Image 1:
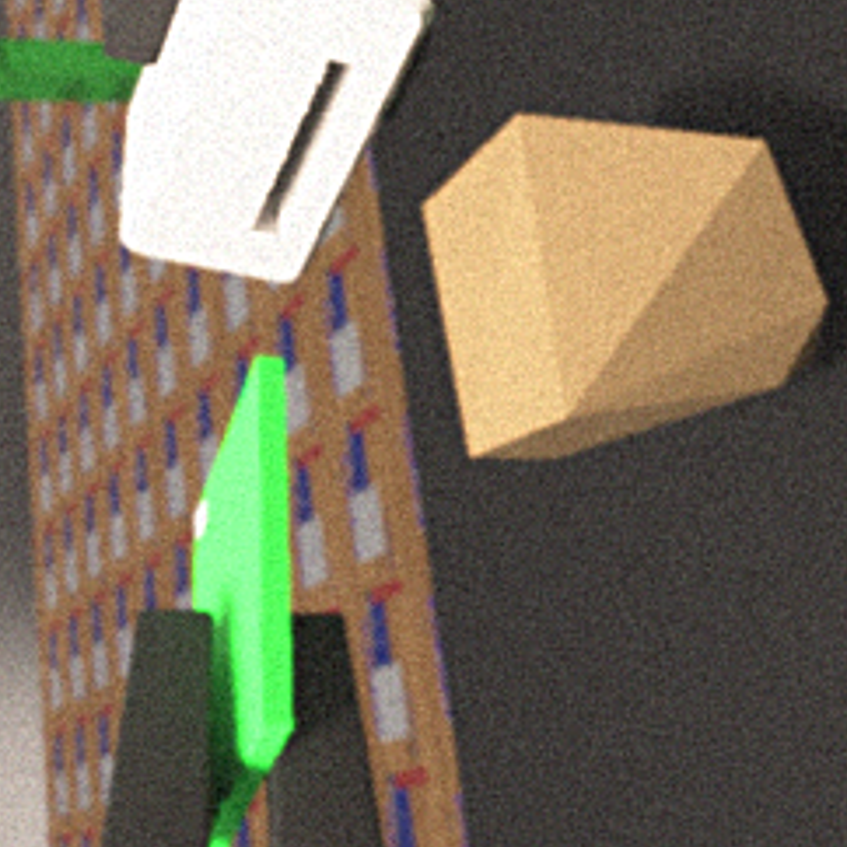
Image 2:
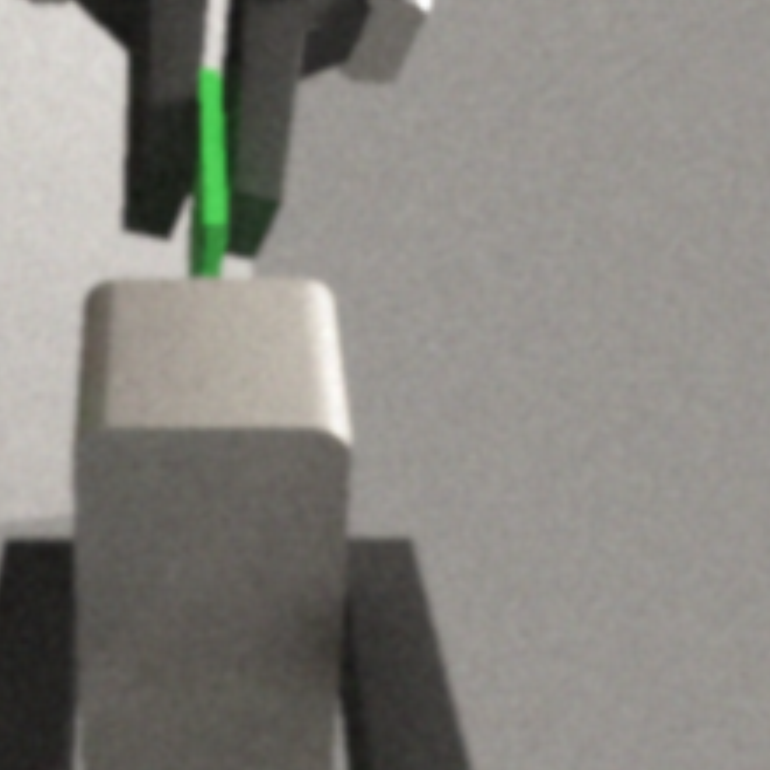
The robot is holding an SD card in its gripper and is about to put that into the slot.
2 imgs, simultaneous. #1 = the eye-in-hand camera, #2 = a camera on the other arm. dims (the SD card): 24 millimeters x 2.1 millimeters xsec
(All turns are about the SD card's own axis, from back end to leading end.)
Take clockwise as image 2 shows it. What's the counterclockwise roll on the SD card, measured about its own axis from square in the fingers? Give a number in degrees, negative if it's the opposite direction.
+12
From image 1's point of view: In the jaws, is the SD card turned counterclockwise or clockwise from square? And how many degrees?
clockwise, 12°
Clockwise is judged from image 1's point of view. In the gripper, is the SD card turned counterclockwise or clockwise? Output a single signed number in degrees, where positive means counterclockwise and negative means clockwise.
-12
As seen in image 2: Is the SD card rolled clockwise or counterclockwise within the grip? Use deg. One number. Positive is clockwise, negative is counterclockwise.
-12
